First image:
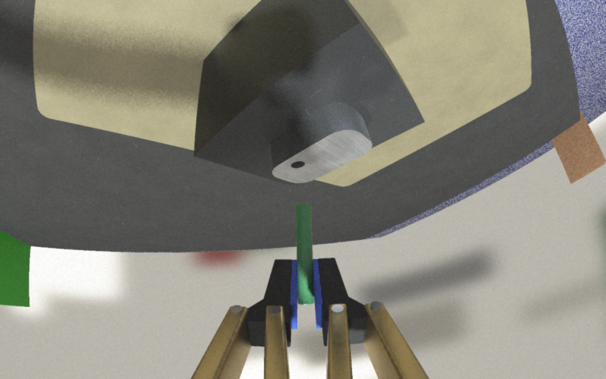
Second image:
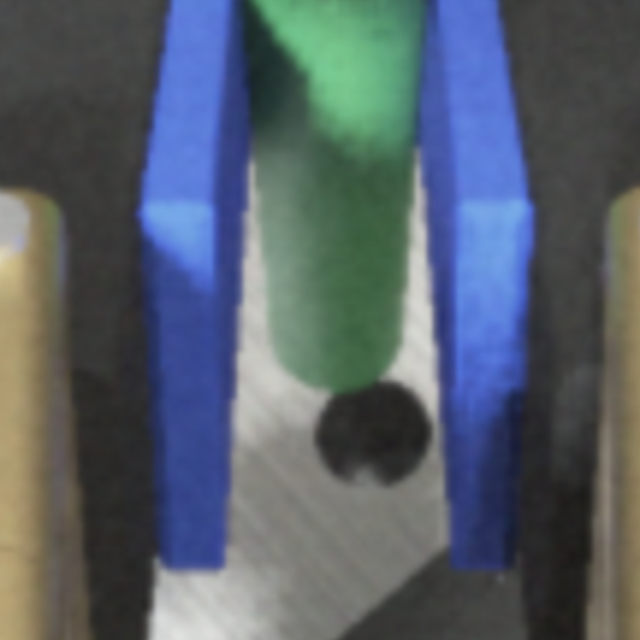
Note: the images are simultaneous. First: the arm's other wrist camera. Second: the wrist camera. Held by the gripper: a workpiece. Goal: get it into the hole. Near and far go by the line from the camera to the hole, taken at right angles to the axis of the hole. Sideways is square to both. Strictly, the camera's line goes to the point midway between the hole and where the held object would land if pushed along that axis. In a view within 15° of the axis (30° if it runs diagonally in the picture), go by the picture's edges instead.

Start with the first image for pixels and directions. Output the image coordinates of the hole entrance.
x=297, y=164
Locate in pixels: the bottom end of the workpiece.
x=303, y=205
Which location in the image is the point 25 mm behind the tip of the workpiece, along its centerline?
x=304, y=249
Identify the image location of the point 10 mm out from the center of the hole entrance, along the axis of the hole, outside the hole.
x=300, y=179
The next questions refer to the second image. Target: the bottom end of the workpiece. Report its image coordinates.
x=336, y=331
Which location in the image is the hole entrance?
x=373, y=432
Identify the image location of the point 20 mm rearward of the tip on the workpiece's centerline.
x=335, y=210
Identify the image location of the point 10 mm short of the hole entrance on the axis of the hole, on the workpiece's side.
x=354, y=390
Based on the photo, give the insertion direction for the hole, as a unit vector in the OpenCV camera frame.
[0.15, 0.45, 0.88]
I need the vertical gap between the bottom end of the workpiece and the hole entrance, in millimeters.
27
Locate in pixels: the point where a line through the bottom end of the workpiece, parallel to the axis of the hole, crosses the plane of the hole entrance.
x=389, y=451
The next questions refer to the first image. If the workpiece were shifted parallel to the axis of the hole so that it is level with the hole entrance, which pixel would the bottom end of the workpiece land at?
x=295, y=163
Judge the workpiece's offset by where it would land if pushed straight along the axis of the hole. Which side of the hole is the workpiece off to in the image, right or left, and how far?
Left, 1 mm
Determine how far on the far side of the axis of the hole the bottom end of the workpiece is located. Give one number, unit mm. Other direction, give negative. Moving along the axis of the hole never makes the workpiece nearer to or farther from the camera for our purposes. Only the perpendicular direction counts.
-2
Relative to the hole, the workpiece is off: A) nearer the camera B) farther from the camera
A
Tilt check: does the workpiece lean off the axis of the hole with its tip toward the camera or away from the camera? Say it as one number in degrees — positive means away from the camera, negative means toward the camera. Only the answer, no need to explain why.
+1
